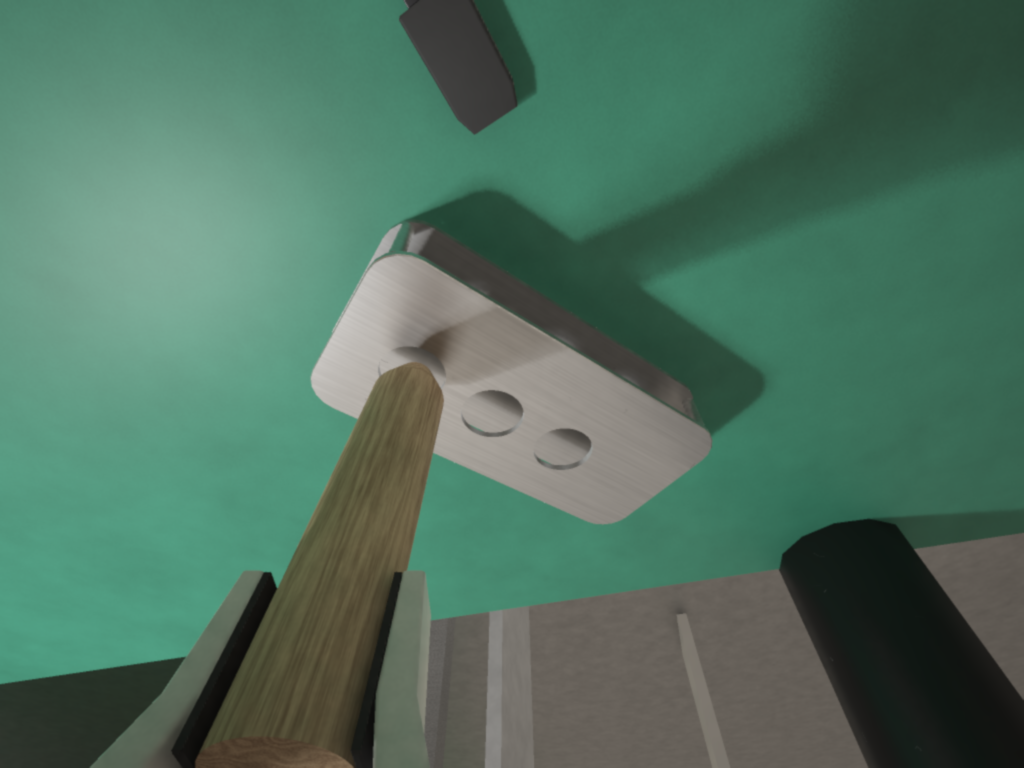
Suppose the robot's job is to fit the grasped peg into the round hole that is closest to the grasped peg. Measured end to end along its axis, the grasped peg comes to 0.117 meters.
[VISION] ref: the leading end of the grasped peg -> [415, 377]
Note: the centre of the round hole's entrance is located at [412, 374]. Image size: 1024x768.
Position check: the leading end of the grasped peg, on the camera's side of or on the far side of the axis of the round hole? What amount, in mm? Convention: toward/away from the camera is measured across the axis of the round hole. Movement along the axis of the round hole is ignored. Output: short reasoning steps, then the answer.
Tip at [415, 377], round hole at [412, 374]
Gap along the axis ≈ 1.9 mm
Pushed straight in, it lands at [416, 374]
Its miss has a component of 1.1 px towards the camera
Scale that way ≈ 2.23 px/mm
Offset = 1.1 / 2.23 = 0.5 mm
Final answer: Camera's side, 0.5 mm

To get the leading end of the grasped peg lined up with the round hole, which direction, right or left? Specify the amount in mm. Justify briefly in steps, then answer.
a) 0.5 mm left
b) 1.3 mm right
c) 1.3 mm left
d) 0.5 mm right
Tip at [415, 377], round hole at [412, 374]
Gap along the axis ≈ 1.9 mm
Pushed straight in, it lands at [416, 374]
Its miss has a component of 3.8 px right
Scale that way ≈ 2.9 px/mm
Offset = 3.8 / 2.9 = 1.3 mm
Final answer: c

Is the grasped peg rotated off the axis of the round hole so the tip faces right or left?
Right

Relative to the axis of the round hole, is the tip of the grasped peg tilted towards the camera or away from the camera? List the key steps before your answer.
If it were straight, the grasped peg would be seen about 39° from end-on
It's seen about 31° from end-on
Its tail end leans 39 - 31 = 8° towards the camera, so its tip points away from the camera
Final answer: Away
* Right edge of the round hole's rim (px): [445, 382]
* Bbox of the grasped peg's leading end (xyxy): [397, 362, 432, 392]
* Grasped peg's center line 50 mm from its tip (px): [383, 472]
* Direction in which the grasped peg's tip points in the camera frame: [0.00, -0.51, 0.86]
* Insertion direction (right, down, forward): [-0.01, -0.62, 0.79]
